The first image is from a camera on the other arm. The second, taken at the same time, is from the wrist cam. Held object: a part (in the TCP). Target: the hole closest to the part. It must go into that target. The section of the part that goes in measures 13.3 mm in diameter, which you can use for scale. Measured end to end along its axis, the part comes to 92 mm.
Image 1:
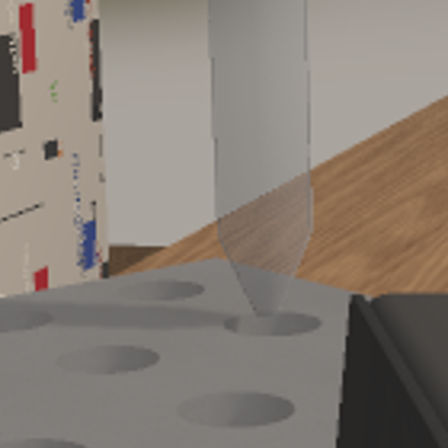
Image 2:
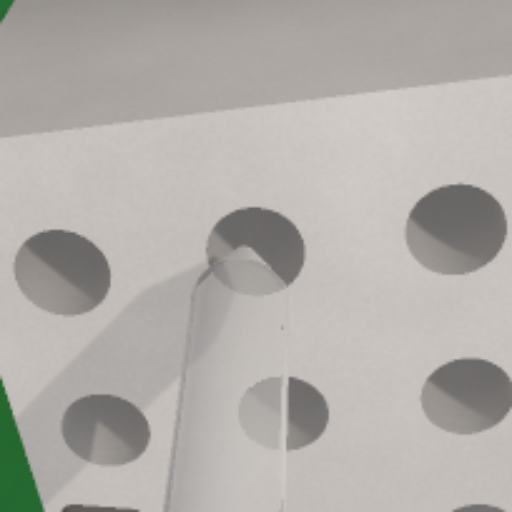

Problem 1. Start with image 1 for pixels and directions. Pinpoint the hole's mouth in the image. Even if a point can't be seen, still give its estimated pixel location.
(272, 323)
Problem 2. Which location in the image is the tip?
(266, 314)
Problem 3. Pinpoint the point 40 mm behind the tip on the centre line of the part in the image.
(258, 32)
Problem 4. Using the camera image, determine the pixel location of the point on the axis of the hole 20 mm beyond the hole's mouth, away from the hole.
(271, 185)
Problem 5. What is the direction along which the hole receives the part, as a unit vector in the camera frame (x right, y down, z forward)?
[0.06, 0.96, 0.29]
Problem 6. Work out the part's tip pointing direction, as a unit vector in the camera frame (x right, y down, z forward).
[0.08, 0.95, 0.32]
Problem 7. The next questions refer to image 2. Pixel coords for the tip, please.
(244, 256)
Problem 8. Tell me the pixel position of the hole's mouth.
(255, 252)
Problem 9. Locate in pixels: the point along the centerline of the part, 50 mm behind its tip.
(226, 482)
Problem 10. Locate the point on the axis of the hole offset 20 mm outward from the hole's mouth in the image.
(247, 325)
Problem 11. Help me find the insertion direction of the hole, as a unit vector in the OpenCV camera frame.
[0.04, -0.62, 0.78]
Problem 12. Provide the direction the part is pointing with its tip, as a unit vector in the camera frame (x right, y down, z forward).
[0.02, -0.65, 0.76]
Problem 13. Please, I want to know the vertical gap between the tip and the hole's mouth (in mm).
1.1 mm
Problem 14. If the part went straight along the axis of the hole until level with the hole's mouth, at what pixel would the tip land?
(244, 252)
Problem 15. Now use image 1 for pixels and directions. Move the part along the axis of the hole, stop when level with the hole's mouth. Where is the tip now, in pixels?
(266, 321)
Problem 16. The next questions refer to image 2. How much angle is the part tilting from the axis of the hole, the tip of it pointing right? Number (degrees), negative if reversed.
-1
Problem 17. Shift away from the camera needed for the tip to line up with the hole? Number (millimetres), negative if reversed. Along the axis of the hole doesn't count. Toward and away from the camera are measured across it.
-0.2
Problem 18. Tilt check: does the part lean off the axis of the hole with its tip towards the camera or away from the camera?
towards
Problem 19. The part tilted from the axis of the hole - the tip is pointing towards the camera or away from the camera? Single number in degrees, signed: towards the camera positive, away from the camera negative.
2
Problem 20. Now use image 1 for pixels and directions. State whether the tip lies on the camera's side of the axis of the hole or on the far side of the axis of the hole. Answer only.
far side
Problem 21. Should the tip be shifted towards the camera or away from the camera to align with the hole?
towards
